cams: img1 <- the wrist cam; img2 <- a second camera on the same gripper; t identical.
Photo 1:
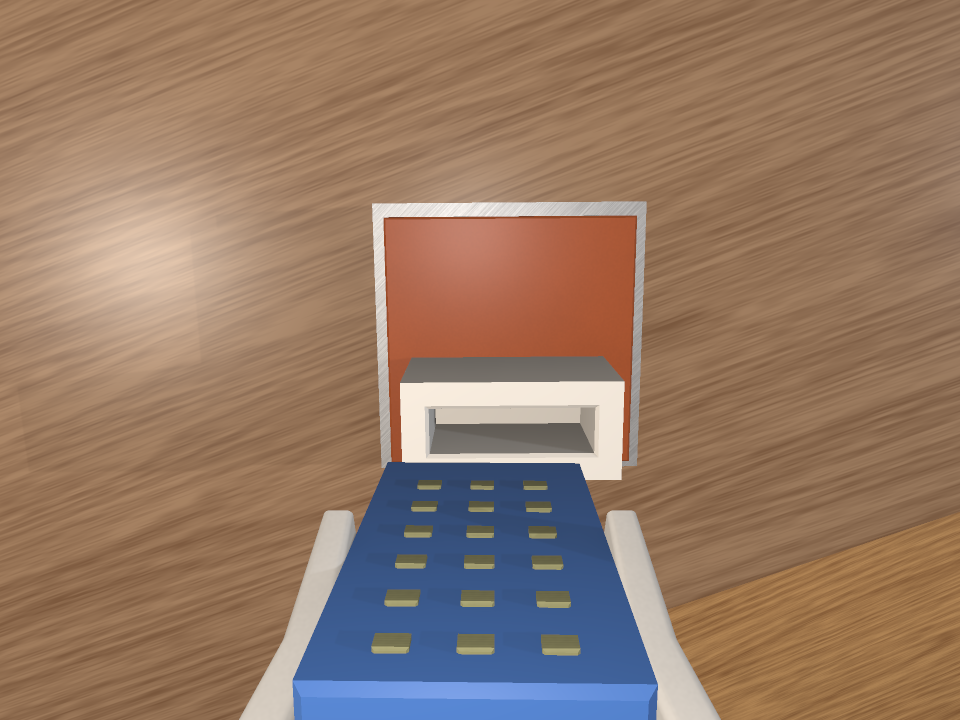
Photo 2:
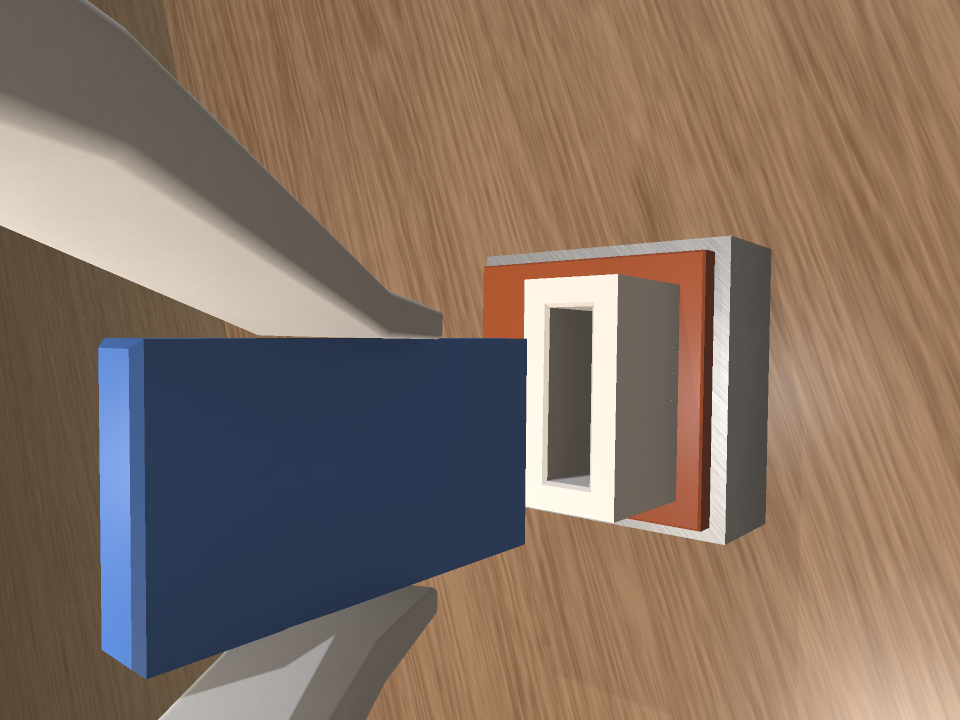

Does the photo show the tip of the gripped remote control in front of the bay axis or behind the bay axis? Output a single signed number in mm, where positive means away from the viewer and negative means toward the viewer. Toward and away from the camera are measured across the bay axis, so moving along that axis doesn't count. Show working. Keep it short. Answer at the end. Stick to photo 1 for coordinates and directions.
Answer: Photo 1: leading end at (483, 484), bay at (512, 432)
Photo 2: leading end at (508, 438), bay at (567, 395)
Let g be the gap along the axis, d the offset away from photo 1's camera, and s the offset to the right in photo 1
s ≈ -8.4 mm
In photo 1 it looks 11.5 mm out along the axis: 0.3 g + 0.95 d + 0.07 s = 11.5
In photo 2 it looks 14.0 mm out along the axis: 0.55 g - 0.84 d - 0.04 s = 14.0
Solving: g = 29.9 mm, d = 3.3 mm
Answer: 3.3
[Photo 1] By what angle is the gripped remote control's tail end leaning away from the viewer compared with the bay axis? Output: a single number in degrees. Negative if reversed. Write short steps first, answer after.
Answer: Leading end at (483, 484)
50 mm back along its center line: (479, 587)
If it were straight, that would be at (484, 591)
The difference has a component of 3.4 px toward the viewer
At about 5.33 px/mm, that's 3.4 / 5.33 = 0.6 mm
Its tail end leans asin(0.6 / 50) = 1° that way, so its leading end points away from the viewer
Answer: -1
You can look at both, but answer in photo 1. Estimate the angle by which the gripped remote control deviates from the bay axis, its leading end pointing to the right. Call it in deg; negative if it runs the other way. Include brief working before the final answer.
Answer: Leading end at (483, 484)
50 mm back along its center line: (479, 587)
If it were straight, that would be at (484, 591)
The difference has a component of 4.9 px to the left
At about 5.8 px/mm, that's 4.9 / 5.8 = 0.8 mm
Its tail end leans asin(0.8 / 50) = 1° that way, so its leading end points to the right
Answer: 1
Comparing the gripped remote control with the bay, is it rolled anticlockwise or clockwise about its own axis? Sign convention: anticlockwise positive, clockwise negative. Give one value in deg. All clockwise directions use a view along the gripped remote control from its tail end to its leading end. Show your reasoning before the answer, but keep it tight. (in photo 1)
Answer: Across its leading end, its midline runs from (394, 484) to (572, 485)
Matched to the bay, that would run from (394, 484) to (572, 484)
So it's rolled about 0°
Answer: 0
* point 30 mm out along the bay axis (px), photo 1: (517, 469)
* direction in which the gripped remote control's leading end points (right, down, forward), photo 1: [0.02, -0.19, 0.98]
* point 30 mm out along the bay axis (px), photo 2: (495, 401)
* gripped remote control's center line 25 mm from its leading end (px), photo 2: (430, 451)
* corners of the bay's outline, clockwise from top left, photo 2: (547, 307), (590, 306), (587, 487), (545, 481)
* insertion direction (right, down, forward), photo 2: [0.64, -0.01, 0.77]
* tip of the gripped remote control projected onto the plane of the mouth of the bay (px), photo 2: (579, 428)
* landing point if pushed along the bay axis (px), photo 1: (482, 445)
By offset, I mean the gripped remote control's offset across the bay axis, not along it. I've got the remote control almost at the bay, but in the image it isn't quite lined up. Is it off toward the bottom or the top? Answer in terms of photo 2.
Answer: bottom
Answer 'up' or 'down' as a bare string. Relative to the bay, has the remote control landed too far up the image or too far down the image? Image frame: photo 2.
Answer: down
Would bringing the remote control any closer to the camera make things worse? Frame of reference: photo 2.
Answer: Yes
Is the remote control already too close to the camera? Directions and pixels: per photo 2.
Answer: Yes
